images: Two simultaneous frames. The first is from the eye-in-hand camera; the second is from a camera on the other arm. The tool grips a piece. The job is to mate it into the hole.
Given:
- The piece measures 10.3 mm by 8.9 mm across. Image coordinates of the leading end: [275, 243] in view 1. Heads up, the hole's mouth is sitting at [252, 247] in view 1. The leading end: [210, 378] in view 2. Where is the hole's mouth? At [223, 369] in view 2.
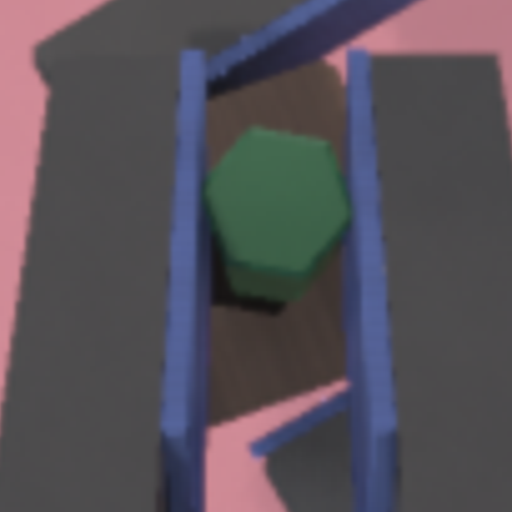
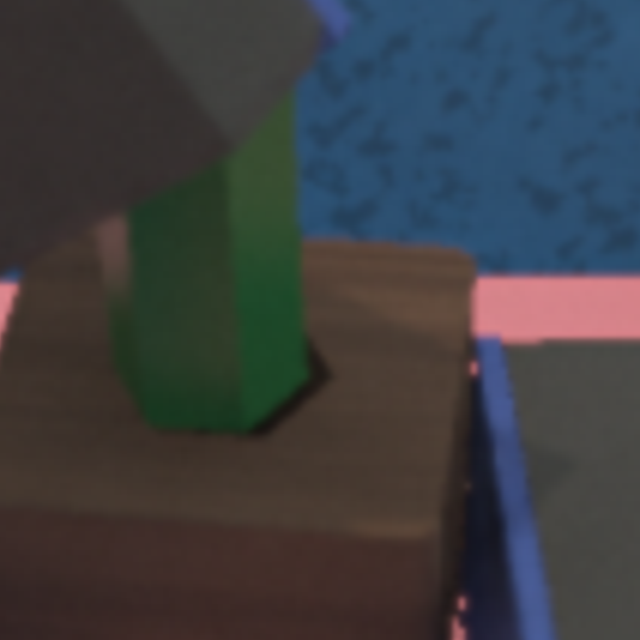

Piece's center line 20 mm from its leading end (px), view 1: [276, 224]
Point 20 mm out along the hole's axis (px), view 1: [248, 225]
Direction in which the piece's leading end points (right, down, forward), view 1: [0.00, 0.04, 1.00]
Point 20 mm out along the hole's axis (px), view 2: [207, 49]
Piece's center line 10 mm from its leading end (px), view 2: [198, 226]
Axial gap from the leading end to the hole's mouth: 0.9 mm
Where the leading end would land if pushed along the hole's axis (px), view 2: [210, 391]
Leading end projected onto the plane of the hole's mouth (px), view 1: [275, 244]

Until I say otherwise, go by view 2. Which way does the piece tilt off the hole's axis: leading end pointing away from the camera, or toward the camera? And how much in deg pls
0 degrees

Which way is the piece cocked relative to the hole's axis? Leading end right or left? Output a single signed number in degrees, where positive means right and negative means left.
+1

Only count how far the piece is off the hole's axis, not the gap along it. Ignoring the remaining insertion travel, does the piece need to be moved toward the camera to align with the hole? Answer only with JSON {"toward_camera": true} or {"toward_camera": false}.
{"toward_camera": false}

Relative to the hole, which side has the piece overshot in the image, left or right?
Left

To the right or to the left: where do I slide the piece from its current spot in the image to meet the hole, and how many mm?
To the right, 0.8 mm
